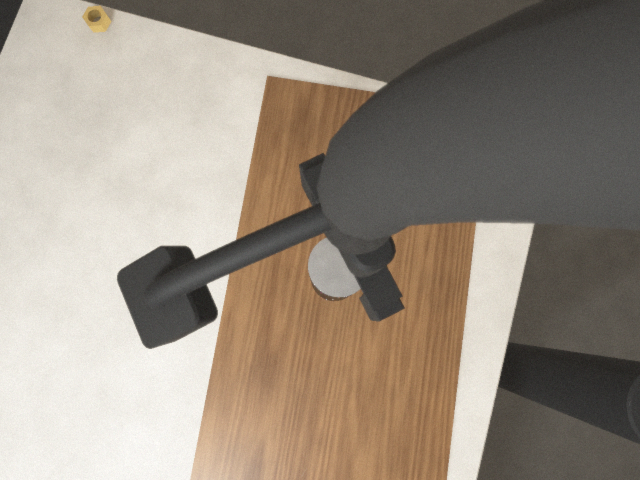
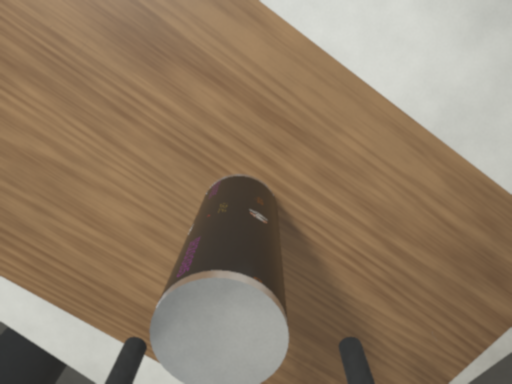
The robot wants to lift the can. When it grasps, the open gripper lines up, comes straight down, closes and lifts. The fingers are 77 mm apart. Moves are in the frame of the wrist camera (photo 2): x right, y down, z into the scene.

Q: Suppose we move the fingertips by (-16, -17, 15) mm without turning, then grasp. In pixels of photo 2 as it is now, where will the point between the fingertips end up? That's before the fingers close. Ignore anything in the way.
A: (206, 293)

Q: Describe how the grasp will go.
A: It's held firmly, and lifts cleanly.

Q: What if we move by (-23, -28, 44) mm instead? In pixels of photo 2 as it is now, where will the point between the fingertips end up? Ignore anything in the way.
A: (200, 256)

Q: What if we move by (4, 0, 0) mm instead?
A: (251, 344)

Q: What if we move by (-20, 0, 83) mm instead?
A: (215, 291)

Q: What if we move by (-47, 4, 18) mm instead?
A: (140, 337)

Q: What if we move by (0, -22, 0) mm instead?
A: (242, 289)

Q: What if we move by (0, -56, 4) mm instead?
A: (242, 204)

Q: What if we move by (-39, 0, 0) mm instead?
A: (145, 344)

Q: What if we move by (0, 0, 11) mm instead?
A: (243, 335)
